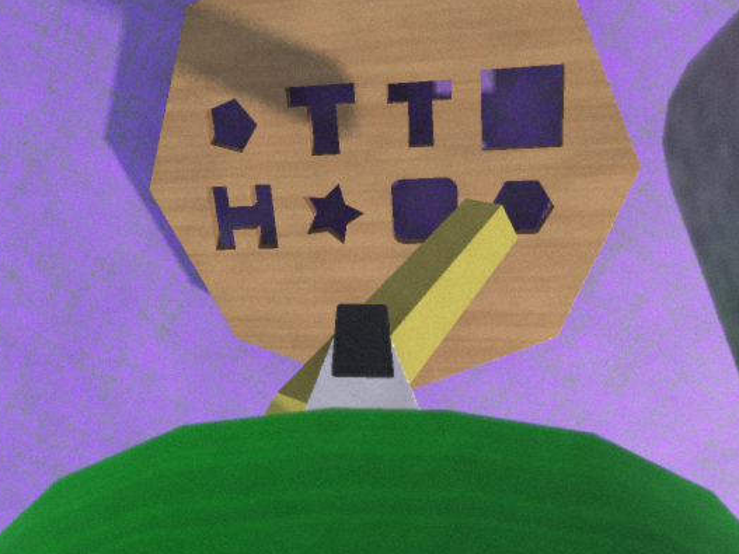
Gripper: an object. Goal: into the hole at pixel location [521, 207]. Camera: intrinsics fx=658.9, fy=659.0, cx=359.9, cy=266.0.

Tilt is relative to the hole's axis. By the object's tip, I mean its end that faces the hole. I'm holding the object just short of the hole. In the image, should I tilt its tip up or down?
Down

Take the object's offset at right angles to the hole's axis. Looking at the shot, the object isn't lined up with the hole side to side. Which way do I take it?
Right

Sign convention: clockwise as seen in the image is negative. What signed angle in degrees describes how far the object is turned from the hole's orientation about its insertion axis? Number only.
-6

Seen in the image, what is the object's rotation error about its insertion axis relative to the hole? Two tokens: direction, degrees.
clockwise 6

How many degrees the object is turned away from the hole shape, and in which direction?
6° clockwise

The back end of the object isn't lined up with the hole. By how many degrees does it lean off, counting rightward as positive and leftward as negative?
-21°

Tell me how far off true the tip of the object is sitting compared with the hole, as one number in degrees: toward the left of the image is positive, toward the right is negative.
-21°

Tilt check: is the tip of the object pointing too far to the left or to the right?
right

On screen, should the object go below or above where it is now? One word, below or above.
below

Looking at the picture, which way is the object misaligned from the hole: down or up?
Up

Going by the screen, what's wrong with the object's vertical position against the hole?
It's high
